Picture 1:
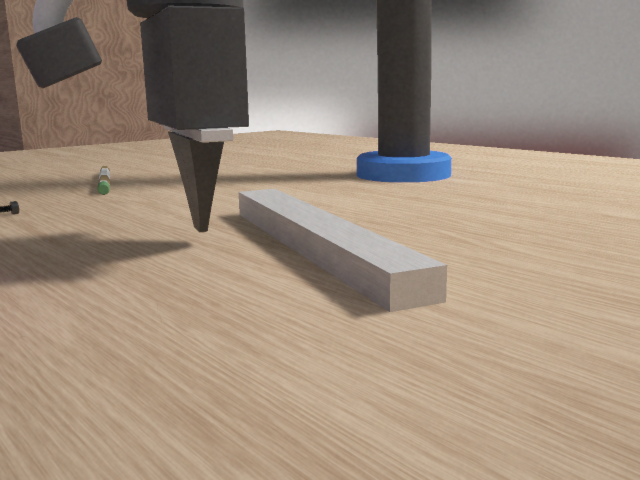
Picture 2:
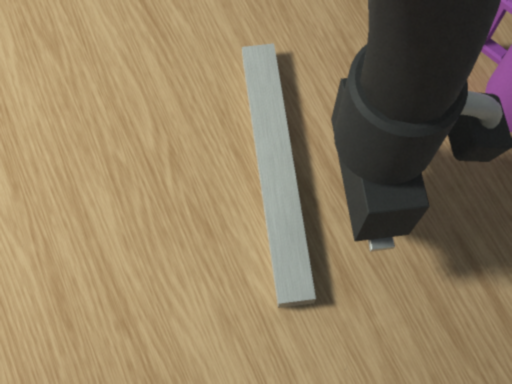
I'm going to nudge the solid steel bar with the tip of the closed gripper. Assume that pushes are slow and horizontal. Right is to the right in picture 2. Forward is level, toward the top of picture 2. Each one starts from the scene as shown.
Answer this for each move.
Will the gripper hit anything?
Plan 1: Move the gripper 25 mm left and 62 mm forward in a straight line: No
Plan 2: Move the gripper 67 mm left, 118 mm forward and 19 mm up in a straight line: No
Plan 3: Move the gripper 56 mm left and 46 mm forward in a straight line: Yes
